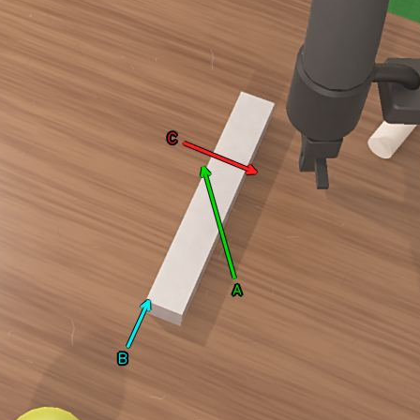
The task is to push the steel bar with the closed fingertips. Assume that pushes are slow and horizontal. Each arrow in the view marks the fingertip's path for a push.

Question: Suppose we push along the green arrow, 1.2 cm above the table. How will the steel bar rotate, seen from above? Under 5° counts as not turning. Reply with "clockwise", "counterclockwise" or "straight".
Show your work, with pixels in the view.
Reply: The push goes from (234, 277) to (203, 167).
In the view, it goes mostly up.
The center of mass is at (212, 204).
The push's line passes through the center of mass.
Pushing up, through the center of mass, slides it with almost no turn.
Answer: straight
